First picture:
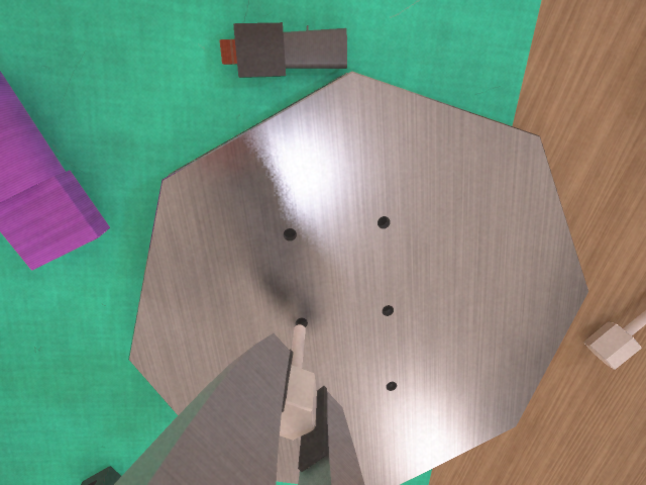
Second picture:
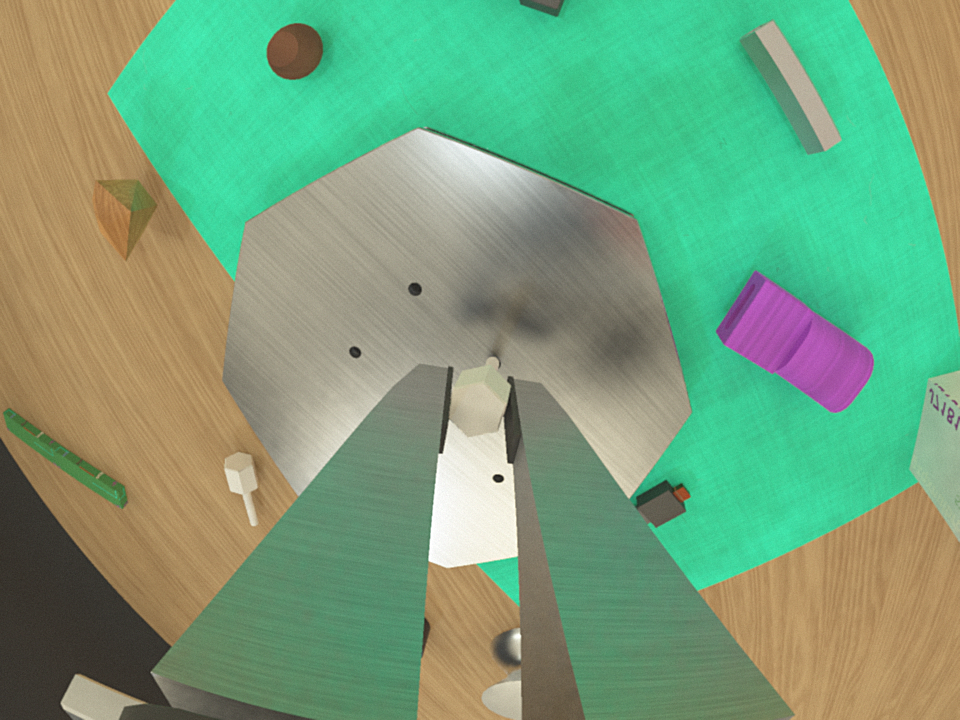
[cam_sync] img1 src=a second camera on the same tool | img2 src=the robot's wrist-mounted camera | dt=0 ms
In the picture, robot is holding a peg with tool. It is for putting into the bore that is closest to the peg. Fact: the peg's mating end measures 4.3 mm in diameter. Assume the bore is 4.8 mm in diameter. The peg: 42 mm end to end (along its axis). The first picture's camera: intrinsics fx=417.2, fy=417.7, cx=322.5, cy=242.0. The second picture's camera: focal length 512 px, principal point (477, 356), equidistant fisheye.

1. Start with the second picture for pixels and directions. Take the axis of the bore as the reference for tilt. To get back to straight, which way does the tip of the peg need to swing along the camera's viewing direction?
Toward the camera
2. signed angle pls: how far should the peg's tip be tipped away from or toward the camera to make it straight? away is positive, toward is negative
-10.4°
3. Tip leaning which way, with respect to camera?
Away from the camera.
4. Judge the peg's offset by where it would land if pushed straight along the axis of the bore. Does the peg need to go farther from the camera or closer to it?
Farther from the camera, by 1.4 mm.
